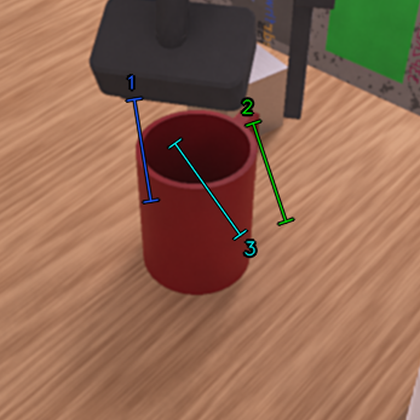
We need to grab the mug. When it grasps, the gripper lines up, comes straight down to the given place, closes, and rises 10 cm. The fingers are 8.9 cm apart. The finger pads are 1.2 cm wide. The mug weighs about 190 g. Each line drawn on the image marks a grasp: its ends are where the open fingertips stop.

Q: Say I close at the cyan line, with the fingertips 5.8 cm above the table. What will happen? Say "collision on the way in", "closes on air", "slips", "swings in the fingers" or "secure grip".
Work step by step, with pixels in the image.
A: Open fingertips: (175, 143) and (240, 234)
Way in: clear.
The fingers overlap it by 3.2 cm from their tips.
Width at the pads: 6.9 cm
Once gripped, the pads press on it about 10° from head-on.
Weight: about 190 g
Center of mass: (202, 204), 0.4 cm horizontally from the middle of where it's gripped
The pads can hold that.
Answer: secure grip
